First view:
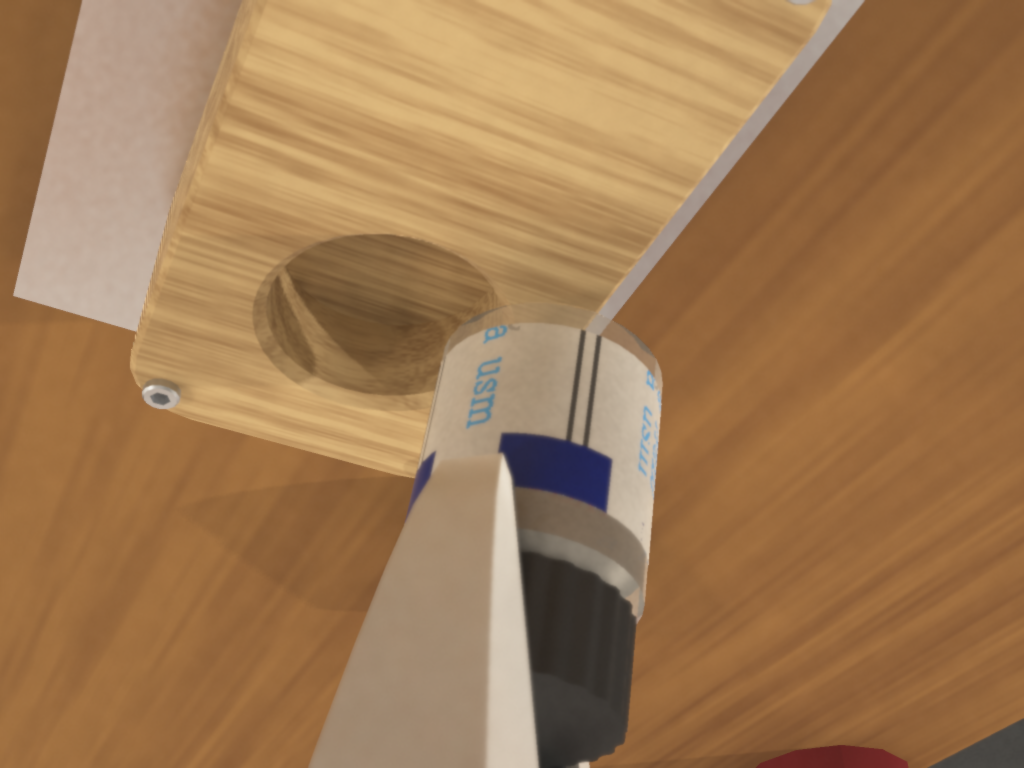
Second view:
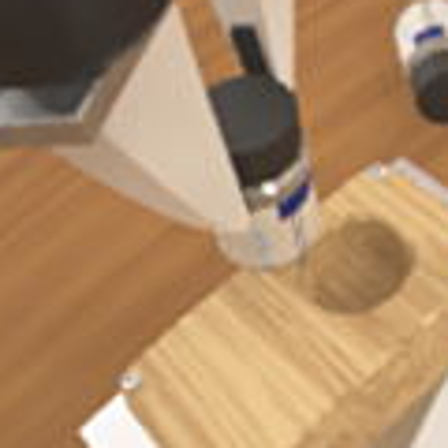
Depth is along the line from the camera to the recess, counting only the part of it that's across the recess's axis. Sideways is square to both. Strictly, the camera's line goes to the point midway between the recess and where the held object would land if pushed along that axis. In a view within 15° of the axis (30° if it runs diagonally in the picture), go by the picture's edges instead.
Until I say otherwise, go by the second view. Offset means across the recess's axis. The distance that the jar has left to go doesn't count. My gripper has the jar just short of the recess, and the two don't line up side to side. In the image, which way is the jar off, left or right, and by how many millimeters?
Left, 17.6 mm

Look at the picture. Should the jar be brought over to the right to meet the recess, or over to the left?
right

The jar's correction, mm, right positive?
17.6 mm

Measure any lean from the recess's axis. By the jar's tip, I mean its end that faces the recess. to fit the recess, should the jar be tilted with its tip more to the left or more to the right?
right

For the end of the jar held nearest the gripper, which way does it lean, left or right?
right

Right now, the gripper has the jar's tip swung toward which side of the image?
Left

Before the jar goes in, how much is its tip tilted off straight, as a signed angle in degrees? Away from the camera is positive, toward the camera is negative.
+3.9°

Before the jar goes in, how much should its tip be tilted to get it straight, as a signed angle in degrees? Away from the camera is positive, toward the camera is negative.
-3.9°

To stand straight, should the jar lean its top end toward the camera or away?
away

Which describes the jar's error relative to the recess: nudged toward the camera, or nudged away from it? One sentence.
It's nudged away from the camera.
